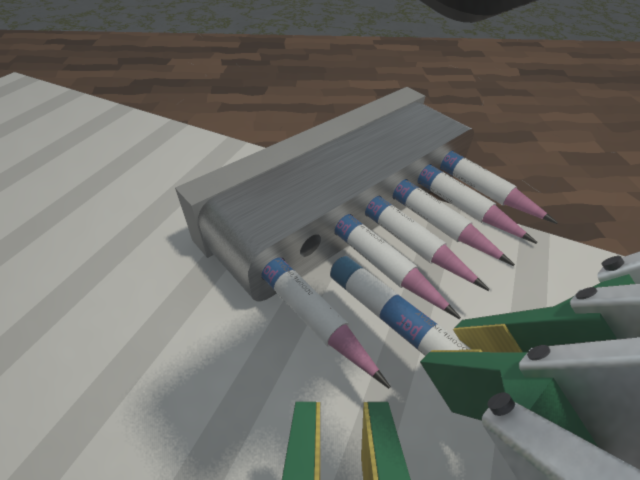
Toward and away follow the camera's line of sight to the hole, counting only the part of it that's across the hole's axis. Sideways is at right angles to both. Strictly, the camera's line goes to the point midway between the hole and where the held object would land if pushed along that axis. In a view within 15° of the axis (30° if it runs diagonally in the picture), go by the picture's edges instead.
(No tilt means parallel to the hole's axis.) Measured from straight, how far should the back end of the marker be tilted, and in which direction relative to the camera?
5°, away from the camera

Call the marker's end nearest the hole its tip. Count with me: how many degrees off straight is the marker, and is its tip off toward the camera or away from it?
5 degrees, away from the camera.

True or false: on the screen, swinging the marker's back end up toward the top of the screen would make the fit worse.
True

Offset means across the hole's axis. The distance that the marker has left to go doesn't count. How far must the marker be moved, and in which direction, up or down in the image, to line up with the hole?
1.3 mm down

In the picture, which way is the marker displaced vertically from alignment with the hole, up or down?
Up

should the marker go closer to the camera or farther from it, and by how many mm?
farther from the camera, 2.1 mm
